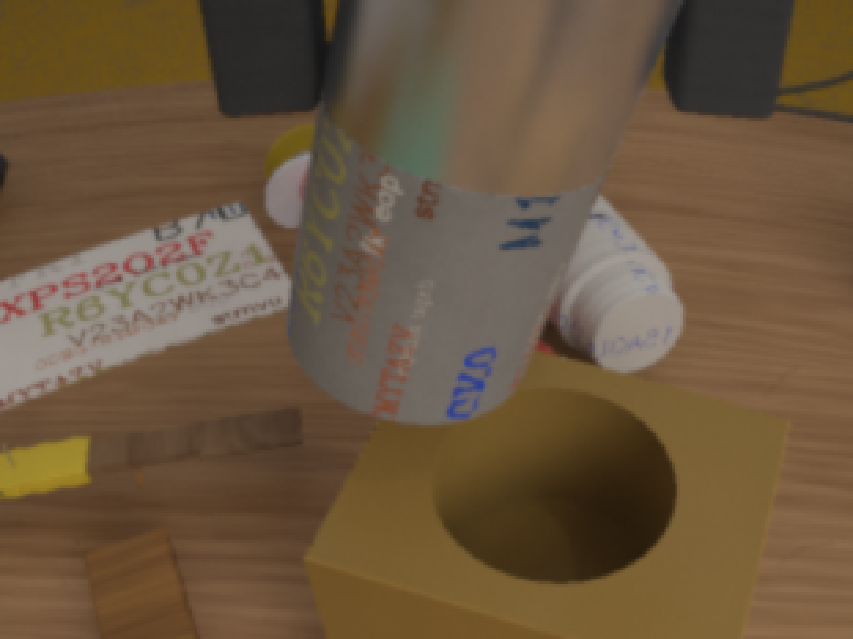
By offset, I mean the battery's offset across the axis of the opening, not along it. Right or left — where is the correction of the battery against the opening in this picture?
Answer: Right

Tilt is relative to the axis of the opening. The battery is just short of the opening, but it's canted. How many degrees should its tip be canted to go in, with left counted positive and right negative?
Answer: -14.7°

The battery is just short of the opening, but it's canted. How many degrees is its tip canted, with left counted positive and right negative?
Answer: +14.7°

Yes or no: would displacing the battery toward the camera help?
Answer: Yes

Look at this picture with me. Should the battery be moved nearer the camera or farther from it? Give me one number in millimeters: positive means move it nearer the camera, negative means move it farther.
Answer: +14.7 mm

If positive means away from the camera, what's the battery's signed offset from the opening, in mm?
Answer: +14.7 mm
